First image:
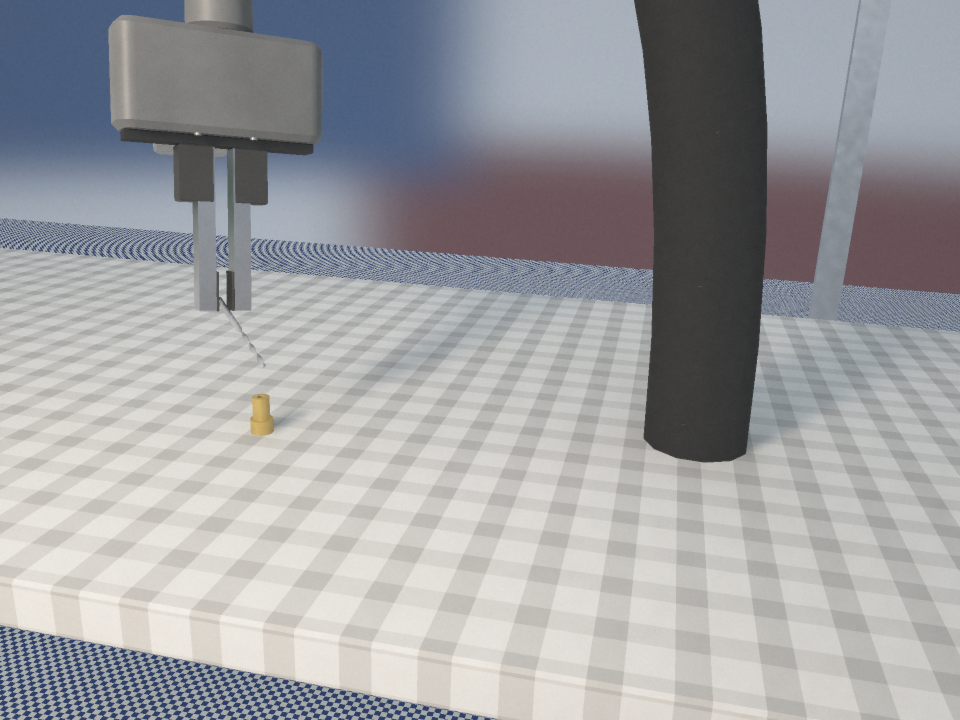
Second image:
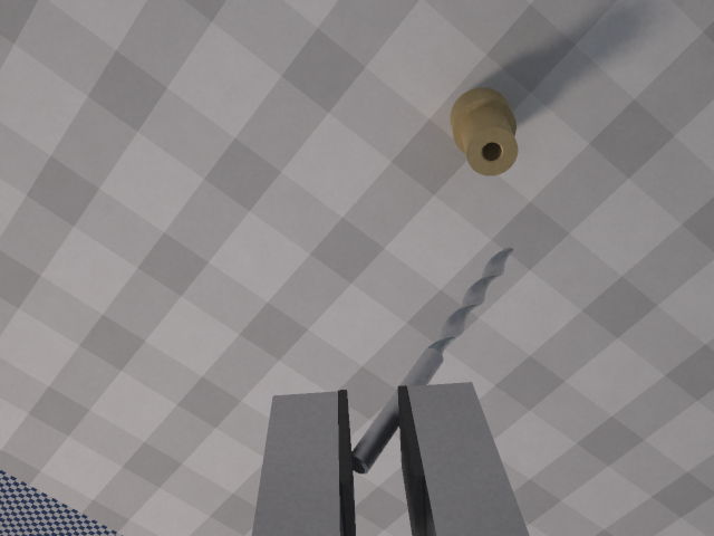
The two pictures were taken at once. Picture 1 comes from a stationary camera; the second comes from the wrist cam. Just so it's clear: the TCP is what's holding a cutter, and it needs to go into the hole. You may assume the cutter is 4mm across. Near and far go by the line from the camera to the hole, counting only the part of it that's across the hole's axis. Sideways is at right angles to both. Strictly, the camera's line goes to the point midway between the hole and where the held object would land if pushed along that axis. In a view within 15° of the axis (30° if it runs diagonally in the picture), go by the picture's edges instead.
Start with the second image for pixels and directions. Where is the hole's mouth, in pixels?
(492, 152)
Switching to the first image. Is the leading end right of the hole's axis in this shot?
yes
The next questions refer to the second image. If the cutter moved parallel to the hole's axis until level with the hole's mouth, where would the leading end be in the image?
(491, 201)
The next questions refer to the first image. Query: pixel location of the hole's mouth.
(260, 396)
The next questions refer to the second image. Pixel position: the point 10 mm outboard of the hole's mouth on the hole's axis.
(497, 167)
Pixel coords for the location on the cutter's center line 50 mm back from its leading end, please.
(392, 415)
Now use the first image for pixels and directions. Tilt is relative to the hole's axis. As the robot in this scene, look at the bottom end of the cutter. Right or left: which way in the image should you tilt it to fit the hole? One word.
left
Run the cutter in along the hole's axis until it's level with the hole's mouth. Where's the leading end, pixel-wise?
(265, 402)
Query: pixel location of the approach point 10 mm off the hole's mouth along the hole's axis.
(260, 383)
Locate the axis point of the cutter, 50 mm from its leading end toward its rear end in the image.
(227, 312)
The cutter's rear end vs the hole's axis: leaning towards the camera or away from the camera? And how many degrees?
towards, 18°
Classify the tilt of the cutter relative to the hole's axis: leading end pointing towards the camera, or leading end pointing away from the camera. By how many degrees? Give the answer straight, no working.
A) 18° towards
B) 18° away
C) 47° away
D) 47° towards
B
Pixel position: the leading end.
(264, 366)
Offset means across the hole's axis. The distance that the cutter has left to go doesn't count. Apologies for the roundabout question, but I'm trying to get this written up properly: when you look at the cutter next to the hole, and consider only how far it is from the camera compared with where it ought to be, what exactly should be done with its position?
Move it farther from the camera
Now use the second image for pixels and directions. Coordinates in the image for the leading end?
(506, 252)
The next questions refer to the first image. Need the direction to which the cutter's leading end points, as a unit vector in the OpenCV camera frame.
[0.32, 0.71, 0.63]
